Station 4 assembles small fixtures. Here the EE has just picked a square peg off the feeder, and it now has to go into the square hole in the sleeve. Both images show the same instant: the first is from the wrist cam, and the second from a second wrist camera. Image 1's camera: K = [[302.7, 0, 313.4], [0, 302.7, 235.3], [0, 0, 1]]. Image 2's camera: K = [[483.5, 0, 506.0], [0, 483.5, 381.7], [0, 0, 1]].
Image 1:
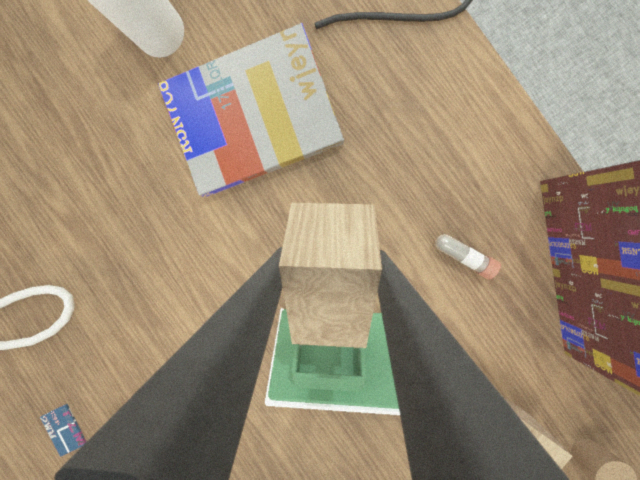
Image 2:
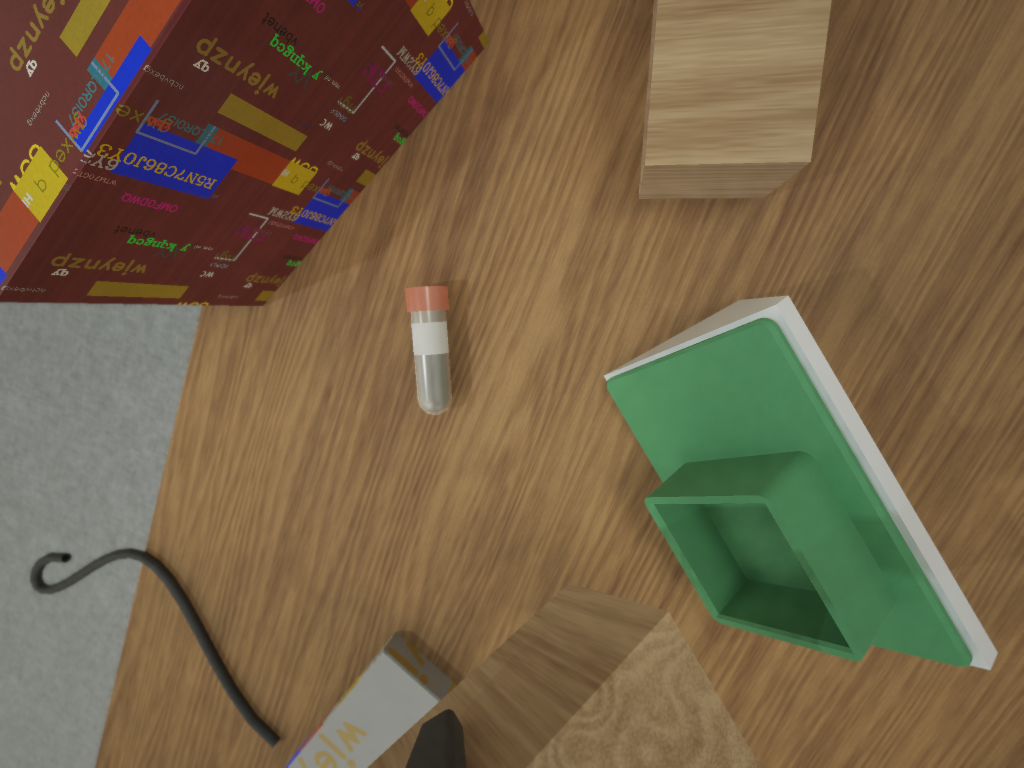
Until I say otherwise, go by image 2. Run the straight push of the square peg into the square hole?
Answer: Yes. It's lined up and straight, so push it straight in.
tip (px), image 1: [329, 313]
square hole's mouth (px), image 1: [329, 342]
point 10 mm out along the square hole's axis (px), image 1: [329, 334]
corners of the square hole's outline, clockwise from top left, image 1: [302, 314], [358, 317], [360, 375], [296, 371]
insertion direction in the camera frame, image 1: [0.03, 0.71, 0.70]
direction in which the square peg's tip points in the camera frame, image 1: [0.03, 0.71, 0.70]
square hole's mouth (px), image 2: [737, 568]
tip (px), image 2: [653, 665]
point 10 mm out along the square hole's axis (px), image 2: [713, 595]
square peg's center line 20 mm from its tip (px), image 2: [588, 740]
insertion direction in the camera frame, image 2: [0.77, -0.46, 0.45]
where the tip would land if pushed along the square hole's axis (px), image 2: [737, 568]
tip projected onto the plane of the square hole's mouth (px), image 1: [329, 342]

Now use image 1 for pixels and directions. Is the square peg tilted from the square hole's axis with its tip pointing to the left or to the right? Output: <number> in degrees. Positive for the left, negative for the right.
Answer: 0
